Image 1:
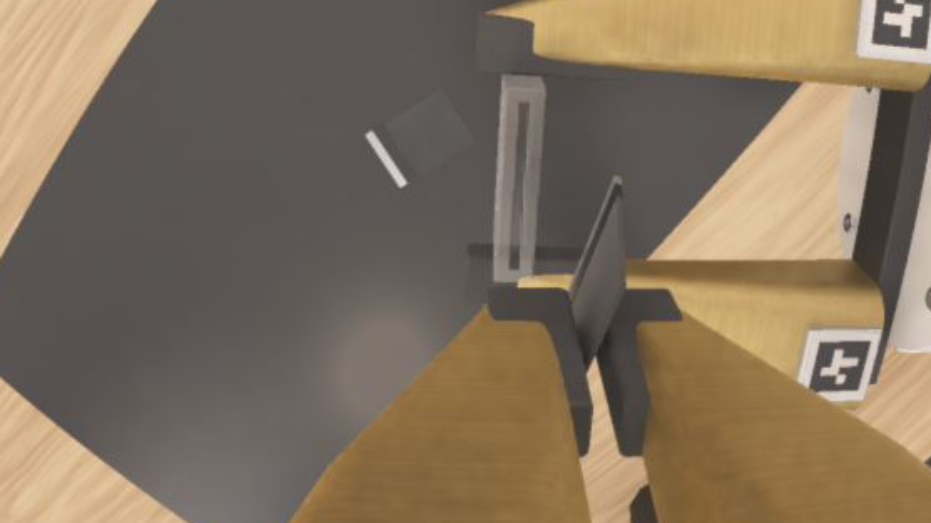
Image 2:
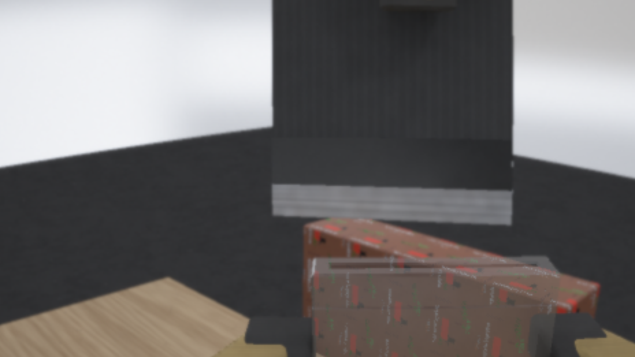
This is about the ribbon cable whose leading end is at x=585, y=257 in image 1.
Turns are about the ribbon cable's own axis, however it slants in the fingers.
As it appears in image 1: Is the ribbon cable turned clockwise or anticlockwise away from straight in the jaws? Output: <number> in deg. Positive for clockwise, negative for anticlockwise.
17
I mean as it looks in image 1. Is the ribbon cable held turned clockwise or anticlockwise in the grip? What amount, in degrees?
clockwise, 17 degrees
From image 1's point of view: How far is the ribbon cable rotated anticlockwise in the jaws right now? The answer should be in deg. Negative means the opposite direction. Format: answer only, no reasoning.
-17
